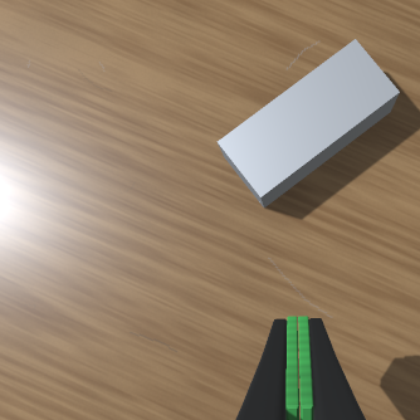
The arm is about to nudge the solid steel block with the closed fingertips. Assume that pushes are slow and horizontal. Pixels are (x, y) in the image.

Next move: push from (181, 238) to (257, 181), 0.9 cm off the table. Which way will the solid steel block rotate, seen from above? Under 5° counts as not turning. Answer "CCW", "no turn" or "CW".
no turn
